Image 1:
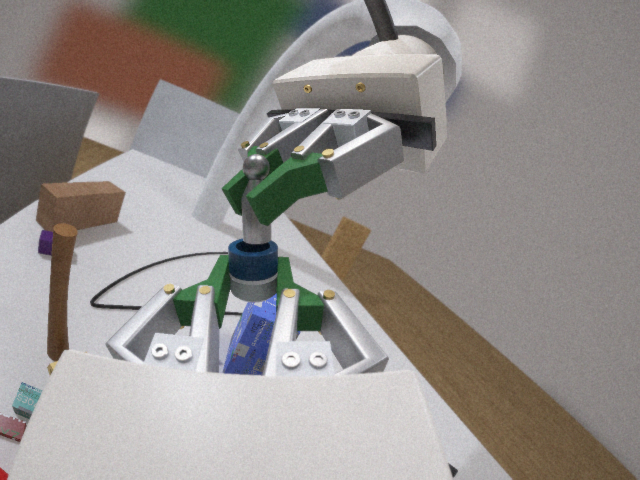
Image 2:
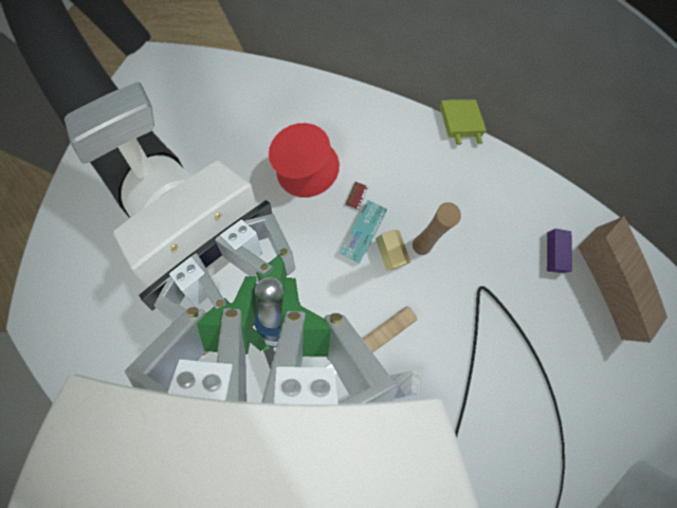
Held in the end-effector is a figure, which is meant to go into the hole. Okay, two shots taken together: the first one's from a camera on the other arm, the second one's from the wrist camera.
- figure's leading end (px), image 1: (257, 240)
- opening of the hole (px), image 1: (252, 245)
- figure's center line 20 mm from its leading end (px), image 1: (256, 195)
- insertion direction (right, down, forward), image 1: [-0.06, 0.94, 0.34]
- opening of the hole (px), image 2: (273, 314)
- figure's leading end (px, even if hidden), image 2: (271, 316)
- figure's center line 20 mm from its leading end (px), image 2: (270, 302)
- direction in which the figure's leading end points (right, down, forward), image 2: [-0.16, 0.49, 0.86]
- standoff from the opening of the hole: 2 mm
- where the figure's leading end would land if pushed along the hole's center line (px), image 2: (271, 317)
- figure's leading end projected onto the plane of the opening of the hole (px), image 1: (257, 245)

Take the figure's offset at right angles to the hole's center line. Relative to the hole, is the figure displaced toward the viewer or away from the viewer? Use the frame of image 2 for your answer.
Toward the viewer

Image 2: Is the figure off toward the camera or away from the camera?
toward the camera

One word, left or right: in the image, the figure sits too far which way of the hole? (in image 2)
left

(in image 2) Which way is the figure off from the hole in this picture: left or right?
left

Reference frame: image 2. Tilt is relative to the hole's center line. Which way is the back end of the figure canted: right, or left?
It's canted right.
